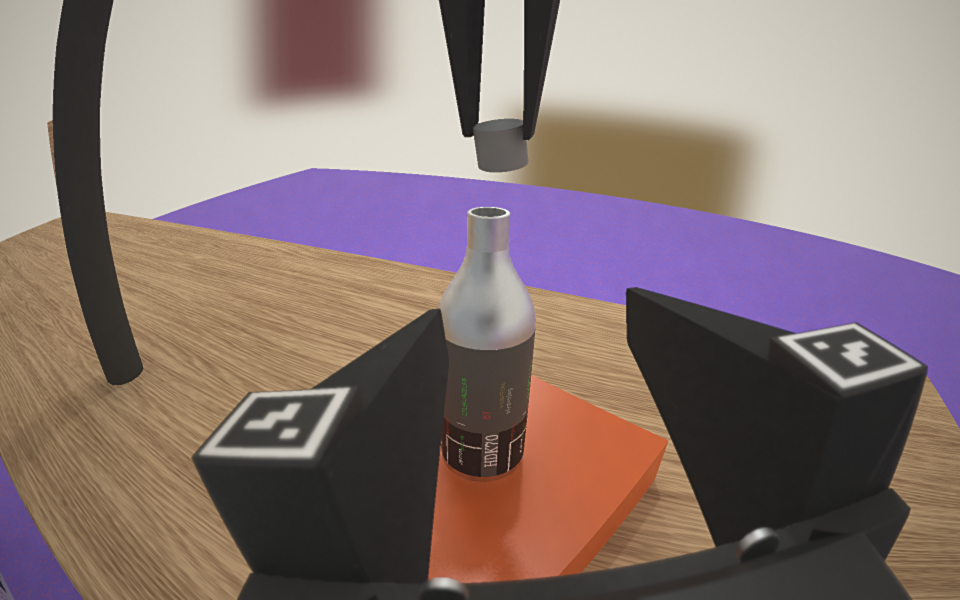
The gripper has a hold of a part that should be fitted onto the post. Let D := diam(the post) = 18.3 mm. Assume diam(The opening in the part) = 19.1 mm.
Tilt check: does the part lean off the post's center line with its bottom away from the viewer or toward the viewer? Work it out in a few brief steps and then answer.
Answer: If it were straight, the part would be seen about 81° from end-on
It's seen about 72° from end-on
Its rear end leans 81 - 72 = 9° toward the viewer, so its bottom points away from the viewer
Answer: away
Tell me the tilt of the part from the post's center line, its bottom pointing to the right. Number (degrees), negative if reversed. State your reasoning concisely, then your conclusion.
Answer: Bottom at (503, 164)
10 mm back along its center line: (500, 143)
If it were straight, that would be at (503, 142)
The difference has a component of 3.2 px to the left
At about 2.28 px/mm, that's 3.2 / 2.28 = 1.4 mm
Its rear end leans asin(1.4 / 10) = 8° that way, so its bottom points to the right
Answer: 8
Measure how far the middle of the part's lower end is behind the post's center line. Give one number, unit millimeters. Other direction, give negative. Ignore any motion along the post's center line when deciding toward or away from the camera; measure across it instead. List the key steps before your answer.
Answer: Bottom at (503, 164), post at (488, 212)
Gap along the axis ≈ 18.3 mm
Pushed straight on, it lands at (502, 203)
Its miss has a component of 8.8 px away from the viewer
Scale that way ≈ 0.57 px/mm
Offset = 8.8 / 0.57 = 15.4 mm
Answer: 15.4
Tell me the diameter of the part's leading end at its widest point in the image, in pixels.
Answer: 51
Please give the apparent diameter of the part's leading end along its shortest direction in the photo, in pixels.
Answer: 15
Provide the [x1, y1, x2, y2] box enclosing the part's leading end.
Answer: [478, 156, 528, 172]
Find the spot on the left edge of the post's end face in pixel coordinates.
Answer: (467, 211)
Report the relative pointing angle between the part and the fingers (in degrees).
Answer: 12
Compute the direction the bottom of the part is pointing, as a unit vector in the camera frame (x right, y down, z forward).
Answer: [0.13, 0.82, 0.56]
